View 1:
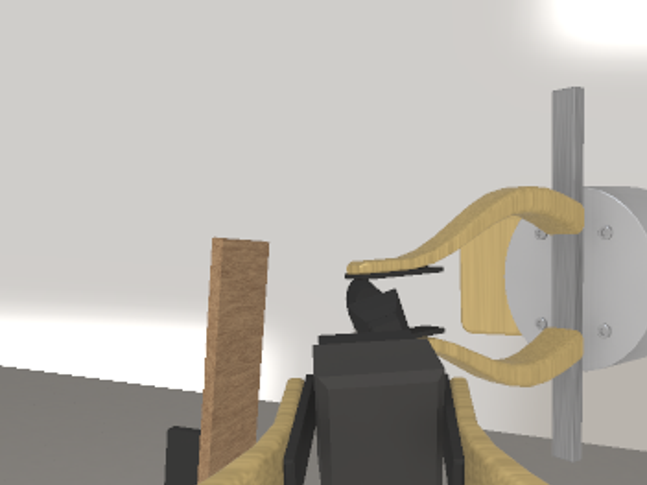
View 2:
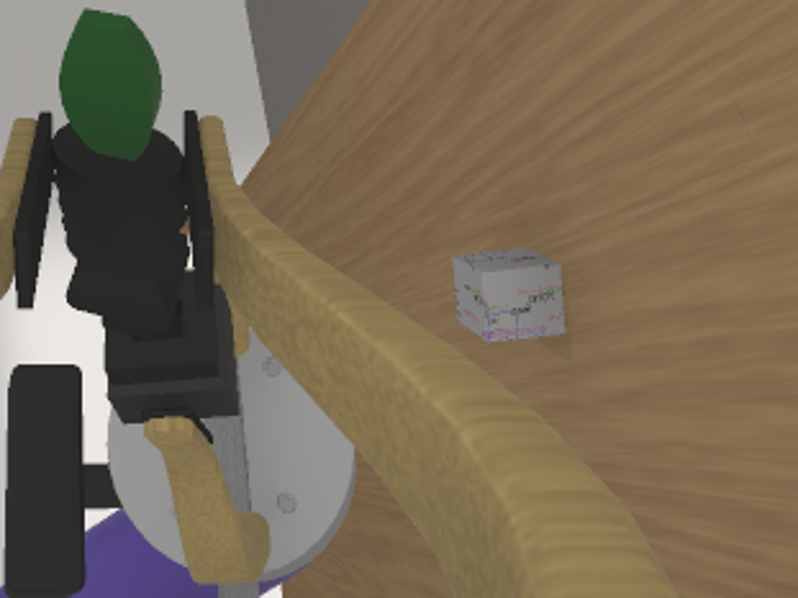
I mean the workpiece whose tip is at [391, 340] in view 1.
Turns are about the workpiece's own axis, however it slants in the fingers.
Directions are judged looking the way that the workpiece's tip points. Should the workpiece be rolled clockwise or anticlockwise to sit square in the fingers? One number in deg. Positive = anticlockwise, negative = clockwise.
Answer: 16
